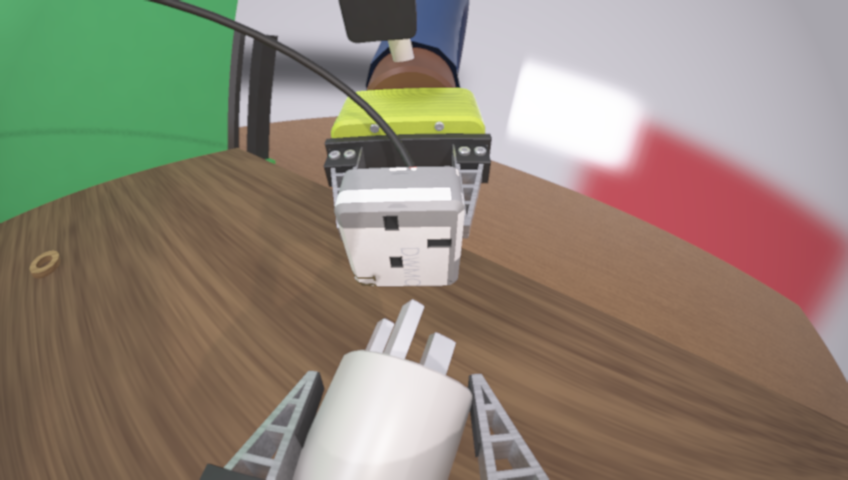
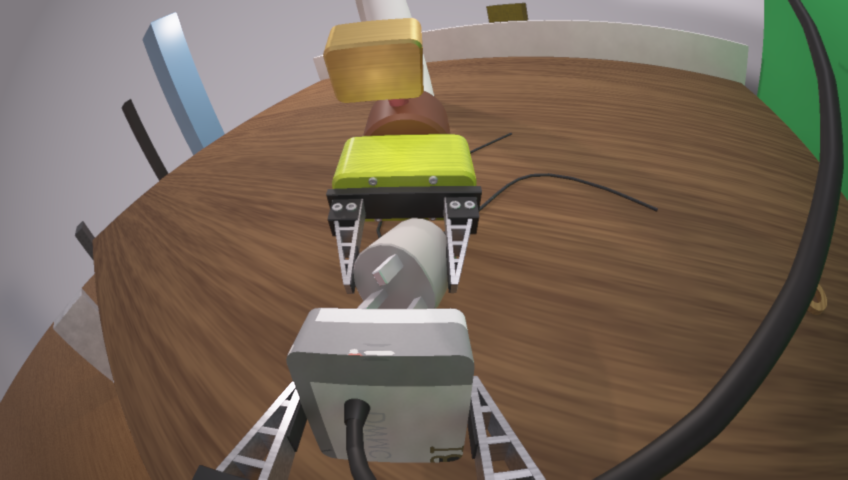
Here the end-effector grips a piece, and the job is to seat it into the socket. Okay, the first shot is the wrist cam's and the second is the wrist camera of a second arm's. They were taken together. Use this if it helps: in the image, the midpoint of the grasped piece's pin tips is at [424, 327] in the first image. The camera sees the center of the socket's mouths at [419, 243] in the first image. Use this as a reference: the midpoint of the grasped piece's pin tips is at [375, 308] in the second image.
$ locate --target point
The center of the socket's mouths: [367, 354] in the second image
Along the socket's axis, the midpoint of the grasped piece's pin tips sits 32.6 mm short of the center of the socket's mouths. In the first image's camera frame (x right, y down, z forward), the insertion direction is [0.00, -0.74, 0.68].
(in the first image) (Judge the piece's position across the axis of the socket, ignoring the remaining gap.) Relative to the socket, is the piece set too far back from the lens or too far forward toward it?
Too far back from the lens, 3.8 mm.
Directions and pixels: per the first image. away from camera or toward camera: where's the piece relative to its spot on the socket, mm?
away from camera, 3.8 mm
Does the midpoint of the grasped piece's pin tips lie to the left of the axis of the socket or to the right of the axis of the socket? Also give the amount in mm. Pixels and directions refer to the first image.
Right, 1.7 mm
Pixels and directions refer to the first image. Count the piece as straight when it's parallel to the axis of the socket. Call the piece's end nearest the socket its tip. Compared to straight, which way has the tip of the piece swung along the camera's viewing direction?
Toward the camera
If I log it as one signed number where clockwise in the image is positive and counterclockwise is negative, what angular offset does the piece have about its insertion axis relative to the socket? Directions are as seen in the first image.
30°
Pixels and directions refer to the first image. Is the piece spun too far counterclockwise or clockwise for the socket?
Clockwise
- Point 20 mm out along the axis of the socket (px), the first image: [418, 288]
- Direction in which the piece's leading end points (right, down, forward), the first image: [0.32, -0.73, 0.61]
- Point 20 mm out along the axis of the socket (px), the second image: [374, 319]
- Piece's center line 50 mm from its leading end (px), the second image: [415, 262]
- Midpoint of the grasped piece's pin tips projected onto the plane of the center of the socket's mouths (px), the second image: [363, 363]
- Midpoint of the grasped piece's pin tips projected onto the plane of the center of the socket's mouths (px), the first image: [423, 250]
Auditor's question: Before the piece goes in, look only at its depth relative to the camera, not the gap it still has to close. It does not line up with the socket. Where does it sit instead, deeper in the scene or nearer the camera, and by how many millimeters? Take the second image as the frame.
Deeper in the scene, 4.1 mm
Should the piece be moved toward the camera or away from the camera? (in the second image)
toward the camera
